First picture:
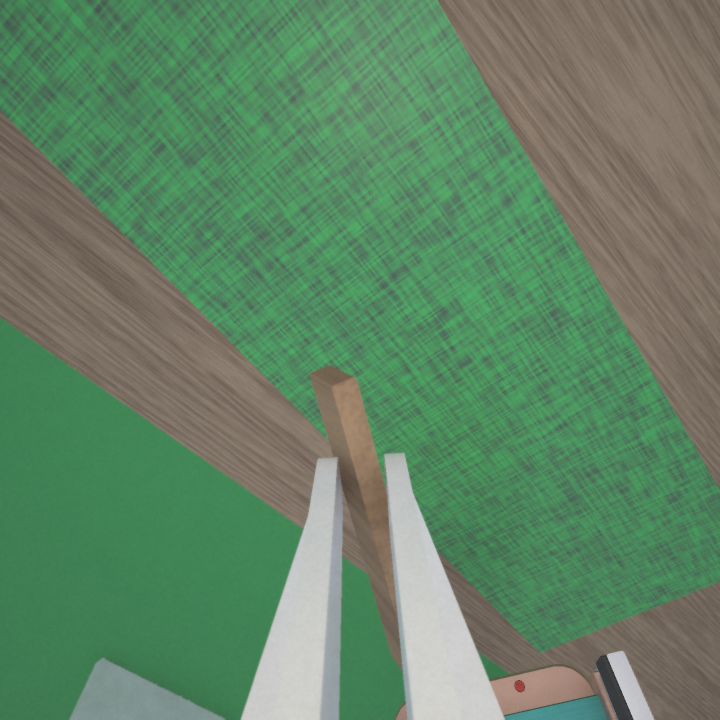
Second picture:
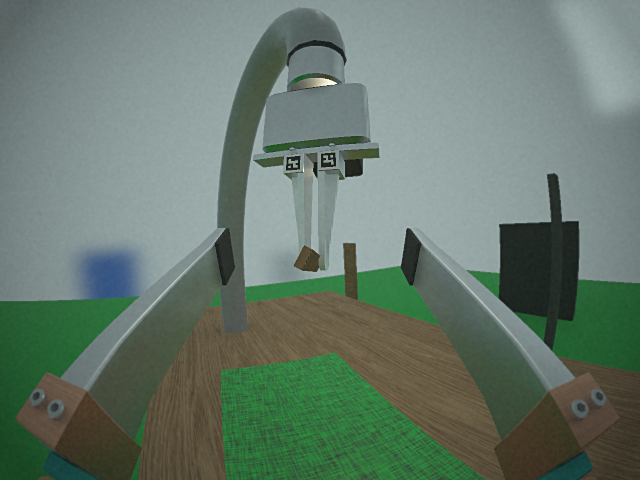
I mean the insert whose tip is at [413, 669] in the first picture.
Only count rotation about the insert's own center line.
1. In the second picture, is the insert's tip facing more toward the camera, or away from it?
Toward
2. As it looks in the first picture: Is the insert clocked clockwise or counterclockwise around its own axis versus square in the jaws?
Counterclockwise
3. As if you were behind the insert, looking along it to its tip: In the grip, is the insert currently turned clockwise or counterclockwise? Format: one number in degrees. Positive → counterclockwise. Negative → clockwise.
+26
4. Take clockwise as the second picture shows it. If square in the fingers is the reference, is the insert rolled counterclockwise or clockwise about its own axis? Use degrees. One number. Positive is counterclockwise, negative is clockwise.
-26
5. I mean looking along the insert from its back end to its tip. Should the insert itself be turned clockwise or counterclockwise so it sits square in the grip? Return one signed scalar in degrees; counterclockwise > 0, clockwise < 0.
-26
